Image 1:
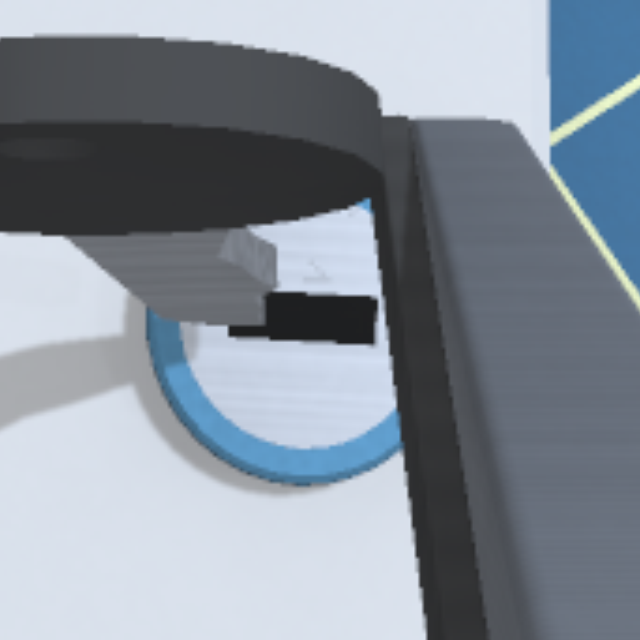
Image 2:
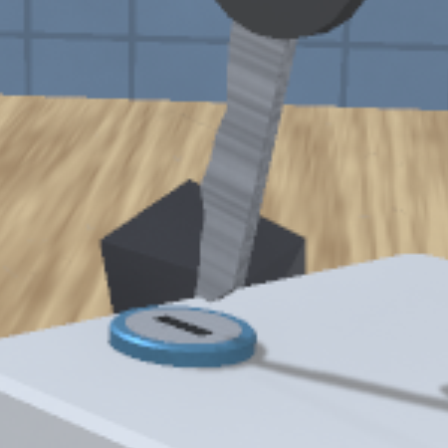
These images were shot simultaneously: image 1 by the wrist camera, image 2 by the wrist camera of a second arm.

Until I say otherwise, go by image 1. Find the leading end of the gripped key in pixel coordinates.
[242, 306]
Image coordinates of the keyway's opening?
[302, 317]
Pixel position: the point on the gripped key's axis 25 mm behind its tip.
[163, 226]
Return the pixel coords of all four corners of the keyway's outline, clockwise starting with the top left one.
[229, 288], [377, 296], [376, 345], [228, 337]
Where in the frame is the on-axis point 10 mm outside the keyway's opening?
[317, 299]
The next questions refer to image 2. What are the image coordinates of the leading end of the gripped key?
[208, 296]
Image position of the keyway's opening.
[183, 326]
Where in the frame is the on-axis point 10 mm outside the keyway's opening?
[189, 243]
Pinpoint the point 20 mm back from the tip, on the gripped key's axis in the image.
[242, 135]
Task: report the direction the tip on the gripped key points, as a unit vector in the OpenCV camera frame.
[-0.16, 0.89, 0.42]
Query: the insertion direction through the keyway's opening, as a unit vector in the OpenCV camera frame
[-0.06, 0.96, 0.26]
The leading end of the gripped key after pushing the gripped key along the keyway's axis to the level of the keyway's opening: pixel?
[205, 333]
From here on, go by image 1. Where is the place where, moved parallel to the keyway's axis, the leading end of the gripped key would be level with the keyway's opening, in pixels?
[237, 313]
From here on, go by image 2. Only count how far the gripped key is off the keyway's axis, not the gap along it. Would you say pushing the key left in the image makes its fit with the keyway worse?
No
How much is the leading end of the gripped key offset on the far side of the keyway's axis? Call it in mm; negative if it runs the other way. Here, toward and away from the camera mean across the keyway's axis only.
-2
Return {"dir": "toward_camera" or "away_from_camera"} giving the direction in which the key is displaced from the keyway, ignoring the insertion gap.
{"dir": "toward_camera"}
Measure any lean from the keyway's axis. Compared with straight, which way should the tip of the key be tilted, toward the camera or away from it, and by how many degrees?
Toward the camera, 9.5°
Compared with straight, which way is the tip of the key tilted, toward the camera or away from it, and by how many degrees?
Away from the camera, 9.5°
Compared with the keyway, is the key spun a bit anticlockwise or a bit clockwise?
anticlockwise
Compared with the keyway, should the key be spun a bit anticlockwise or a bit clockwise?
clockwise
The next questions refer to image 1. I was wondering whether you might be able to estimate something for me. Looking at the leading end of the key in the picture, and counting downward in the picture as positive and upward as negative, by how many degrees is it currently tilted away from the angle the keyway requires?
+2.9°
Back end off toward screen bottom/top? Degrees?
Toward screen top, 2.9°
